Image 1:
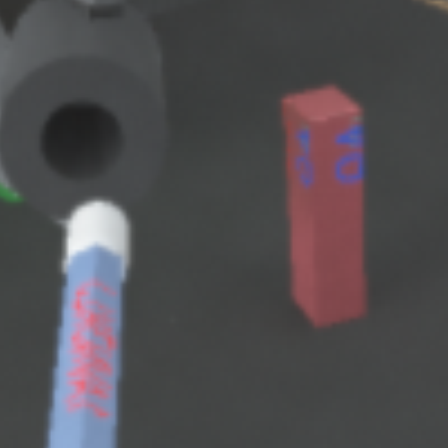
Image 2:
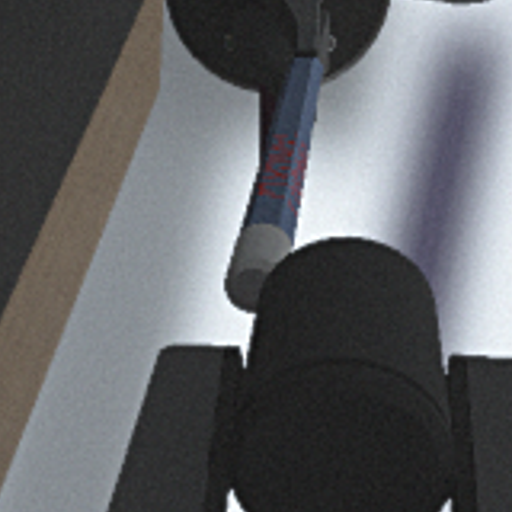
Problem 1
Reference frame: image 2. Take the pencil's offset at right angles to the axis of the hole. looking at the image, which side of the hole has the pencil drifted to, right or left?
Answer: left

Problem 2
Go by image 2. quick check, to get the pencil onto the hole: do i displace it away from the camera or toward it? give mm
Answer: away from the camera, 1.8 mm

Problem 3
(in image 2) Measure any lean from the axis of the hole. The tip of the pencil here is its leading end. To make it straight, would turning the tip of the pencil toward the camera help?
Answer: No

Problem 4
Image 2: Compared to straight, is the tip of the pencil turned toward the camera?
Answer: Yes
